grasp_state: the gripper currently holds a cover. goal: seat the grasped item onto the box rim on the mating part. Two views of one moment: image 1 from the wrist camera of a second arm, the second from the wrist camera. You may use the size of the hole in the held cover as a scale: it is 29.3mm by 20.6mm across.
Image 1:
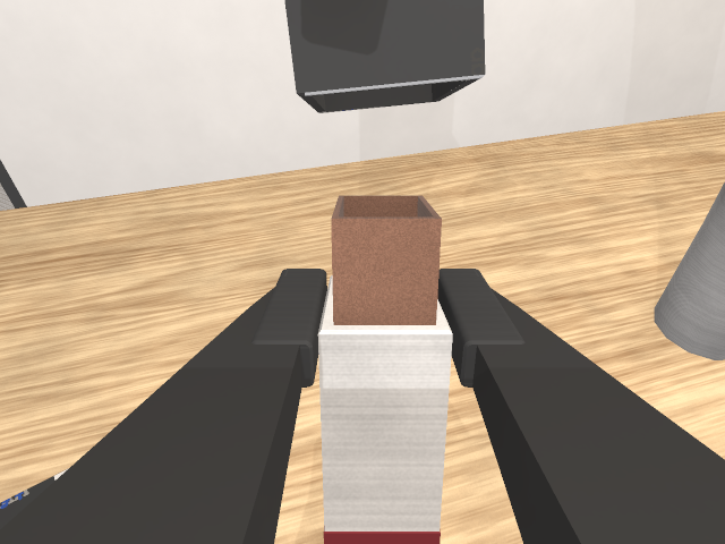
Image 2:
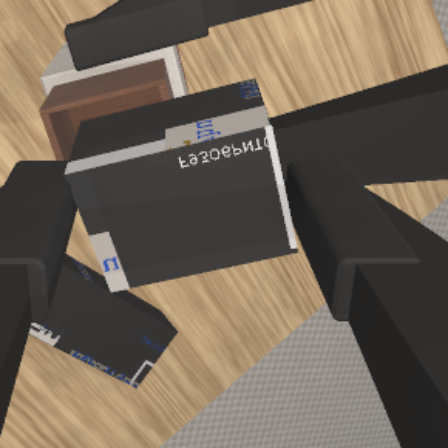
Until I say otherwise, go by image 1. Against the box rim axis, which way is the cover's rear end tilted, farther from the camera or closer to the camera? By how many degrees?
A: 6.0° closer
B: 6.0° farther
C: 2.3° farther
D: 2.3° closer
C

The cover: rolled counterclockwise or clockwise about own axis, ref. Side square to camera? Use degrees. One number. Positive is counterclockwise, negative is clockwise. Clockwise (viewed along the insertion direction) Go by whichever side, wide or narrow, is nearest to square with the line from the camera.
+3.7

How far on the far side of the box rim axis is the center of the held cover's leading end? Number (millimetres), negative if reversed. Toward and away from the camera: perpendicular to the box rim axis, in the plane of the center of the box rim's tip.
-14.8

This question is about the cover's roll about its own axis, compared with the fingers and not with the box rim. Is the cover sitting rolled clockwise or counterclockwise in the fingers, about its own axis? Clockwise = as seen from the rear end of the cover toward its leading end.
Counterclockwise

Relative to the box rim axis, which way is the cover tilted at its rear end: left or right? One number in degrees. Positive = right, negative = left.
-5.6

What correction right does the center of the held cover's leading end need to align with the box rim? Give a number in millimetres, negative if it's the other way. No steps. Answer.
+0.2

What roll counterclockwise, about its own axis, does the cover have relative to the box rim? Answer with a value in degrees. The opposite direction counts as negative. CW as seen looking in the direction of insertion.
+0.8

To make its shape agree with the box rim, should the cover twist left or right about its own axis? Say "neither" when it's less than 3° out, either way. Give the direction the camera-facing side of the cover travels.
neither
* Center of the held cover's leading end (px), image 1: (383, 99)
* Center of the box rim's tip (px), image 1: (383, 205)
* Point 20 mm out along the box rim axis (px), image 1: (384, 102)
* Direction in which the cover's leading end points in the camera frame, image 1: [0.10, 0.96, 0.27]
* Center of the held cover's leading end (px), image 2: (183, 156)
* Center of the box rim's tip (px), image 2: (114, 136)
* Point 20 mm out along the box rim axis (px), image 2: (107, 171)
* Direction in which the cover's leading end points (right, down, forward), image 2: [0.00, -0.48, 0.88]
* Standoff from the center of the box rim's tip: 19.8 mm
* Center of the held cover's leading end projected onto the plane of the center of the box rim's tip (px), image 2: (179, 123)
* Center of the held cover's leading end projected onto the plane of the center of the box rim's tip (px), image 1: (381, 219)

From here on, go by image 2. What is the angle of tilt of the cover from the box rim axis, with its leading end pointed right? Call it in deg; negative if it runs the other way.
+0.7

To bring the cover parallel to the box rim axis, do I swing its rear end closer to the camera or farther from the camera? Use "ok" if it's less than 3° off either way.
Closer

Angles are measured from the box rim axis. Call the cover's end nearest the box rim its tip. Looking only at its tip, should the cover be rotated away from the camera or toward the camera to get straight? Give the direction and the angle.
Away from the camera, 6.0°
